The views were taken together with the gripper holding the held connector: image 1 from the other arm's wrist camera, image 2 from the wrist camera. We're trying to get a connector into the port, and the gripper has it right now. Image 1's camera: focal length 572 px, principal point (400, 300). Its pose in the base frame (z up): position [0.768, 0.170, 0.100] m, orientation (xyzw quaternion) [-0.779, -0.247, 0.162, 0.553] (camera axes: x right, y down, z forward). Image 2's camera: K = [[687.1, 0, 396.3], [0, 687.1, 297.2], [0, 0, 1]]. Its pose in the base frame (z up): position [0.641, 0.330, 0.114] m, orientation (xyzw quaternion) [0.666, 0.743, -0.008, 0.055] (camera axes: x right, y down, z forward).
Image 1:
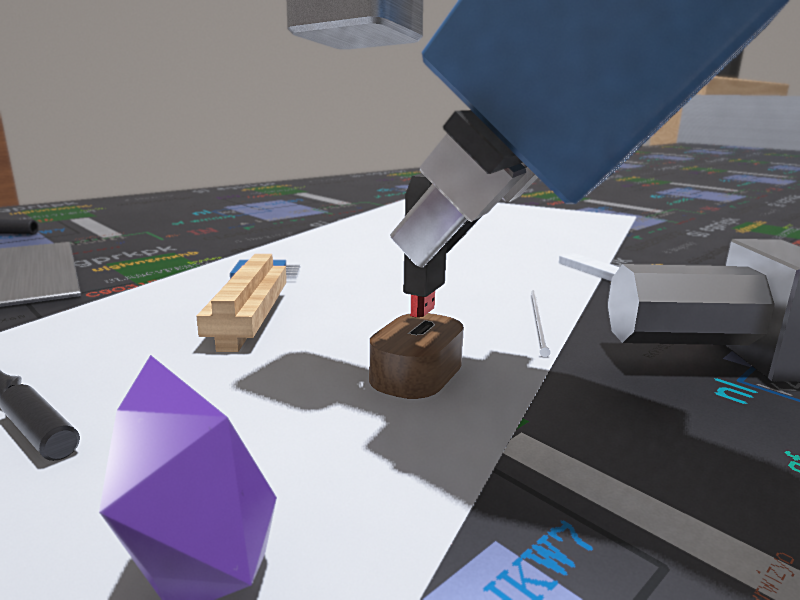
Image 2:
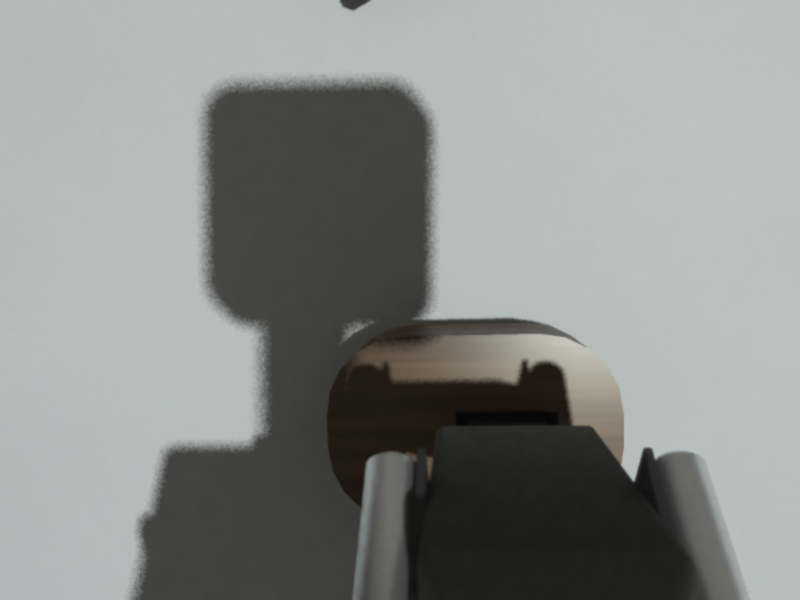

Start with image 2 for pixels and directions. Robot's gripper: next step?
It's lined up and straight, so guide it straight in.
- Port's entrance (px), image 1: (423, 328)
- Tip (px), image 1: (423, 311)
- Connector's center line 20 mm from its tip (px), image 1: (425, 259)
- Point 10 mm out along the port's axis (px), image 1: (423, 303)
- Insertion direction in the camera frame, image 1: [-0.02, 0.94, 0.34]
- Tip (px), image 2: (510, 442)
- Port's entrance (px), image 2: (507, 429)
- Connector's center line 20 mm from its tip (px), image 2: (523, 495)
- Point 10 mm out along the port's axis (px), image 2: (512, 449)
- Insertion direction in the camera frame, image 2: [0.09, -0.06, 0.99]
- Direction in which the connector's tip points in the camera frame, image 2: [0.10, -0.06, 0.99]
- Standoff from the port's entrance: 7 mm
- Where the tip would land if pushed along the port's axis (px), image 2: (506, 429)
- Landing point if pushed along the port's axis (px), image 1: (423, 328)
